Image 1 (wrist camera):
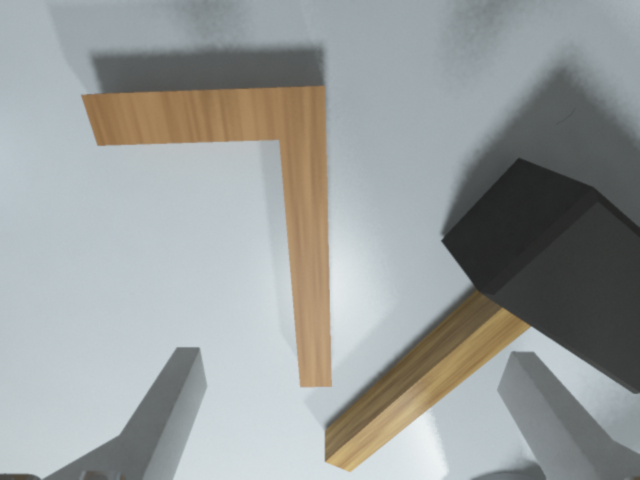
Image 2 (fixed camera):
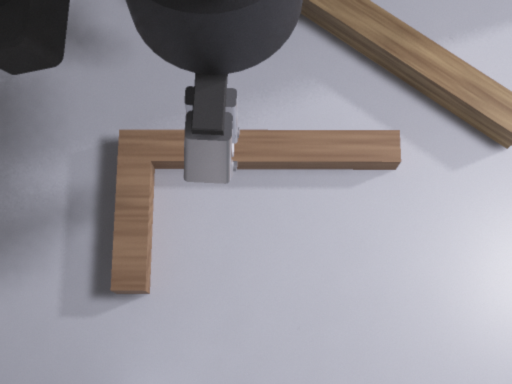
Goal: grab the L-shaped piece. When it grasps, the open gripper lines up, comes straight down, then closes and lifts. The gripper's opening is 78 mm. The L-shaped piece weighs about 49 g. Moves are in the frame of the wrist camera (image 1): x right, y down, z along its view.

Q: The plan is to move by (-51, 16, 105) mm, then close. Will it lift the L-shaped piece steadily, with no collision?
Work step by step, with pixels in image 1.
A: Open fingertips: (181, 324) and (315, 325)
Their height above the table: 8 mm
Way in: a finger hits the L-shaped piece at (325, 327).
Answer: No.

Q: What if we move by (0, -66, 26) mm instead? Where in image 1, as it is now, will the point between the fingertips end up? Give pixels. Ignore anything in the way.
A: (346, 143)

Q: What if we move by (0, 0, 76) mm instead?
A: (338, 308)
